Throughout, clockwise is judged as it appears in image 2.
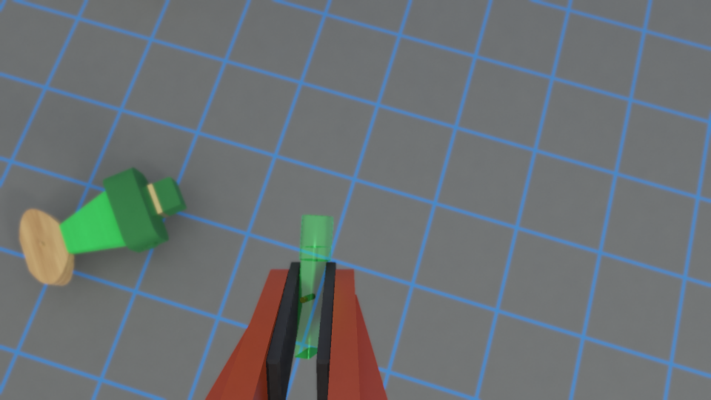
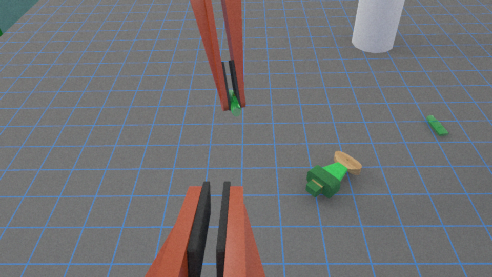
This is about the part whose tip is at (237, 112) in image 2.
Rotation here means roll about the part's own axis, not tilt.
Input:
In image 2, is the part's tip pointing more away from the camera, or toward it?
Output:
Toward
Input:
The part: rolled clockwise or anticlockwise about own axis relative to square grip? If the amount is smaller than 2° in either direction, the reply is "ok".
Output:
Clockwise
